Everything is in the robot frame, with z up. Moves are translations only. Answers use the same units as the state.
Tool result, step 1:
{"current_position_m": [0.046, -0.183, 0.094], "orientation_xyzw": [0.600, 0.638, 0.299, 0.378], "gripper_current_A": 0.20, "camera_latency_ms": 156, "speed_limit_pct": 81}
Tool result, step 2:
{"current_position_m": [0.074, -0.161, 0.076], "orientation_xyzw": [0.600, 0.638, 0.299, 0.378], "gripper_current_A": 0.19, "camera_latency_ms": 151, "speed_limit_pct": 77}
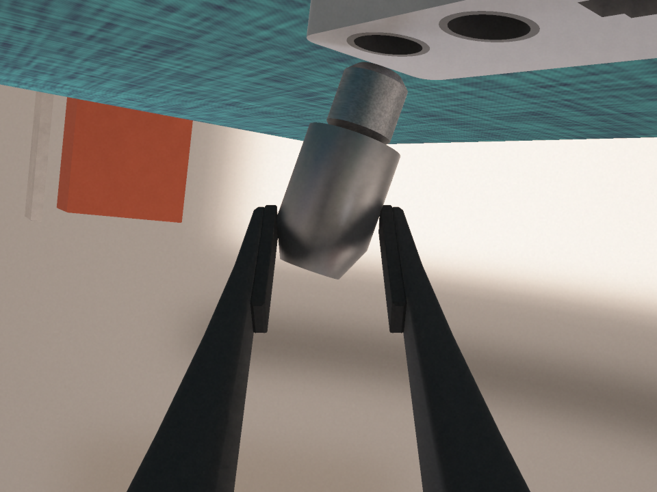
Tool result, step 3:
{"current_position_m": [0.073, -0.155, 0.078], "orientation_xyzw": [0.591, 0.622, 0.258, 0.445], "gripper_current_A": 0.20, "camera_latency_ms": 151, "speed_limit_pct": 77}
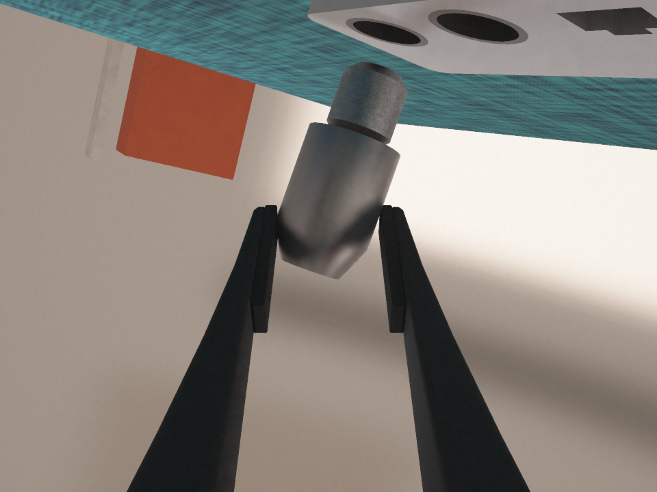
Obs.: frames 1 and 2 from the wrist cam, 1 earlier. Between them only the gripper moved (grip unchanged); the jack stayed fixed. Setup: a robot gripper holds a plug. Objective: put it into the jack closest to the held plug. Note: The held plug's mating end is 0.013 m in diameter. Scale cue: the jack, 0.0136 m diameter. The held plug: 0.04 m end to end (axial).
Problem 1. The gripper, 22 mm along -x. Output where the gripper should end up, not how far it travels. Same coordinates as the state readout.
[0.051, -0.155, 0.078]

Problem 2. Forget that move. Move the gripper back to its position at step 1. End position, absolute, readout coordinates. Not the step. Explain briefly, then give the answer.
Now at [0.073, -0.155, 0.078]
Move by [-0.027, -0.028, 0.016]
x: 0.073 - 0.027 = 0.046
y: -0.155 - 0.028 = -0.183
z: 0.078 + 0.016 = 0.094
Answer: [0.046, -0.183, 0.094]
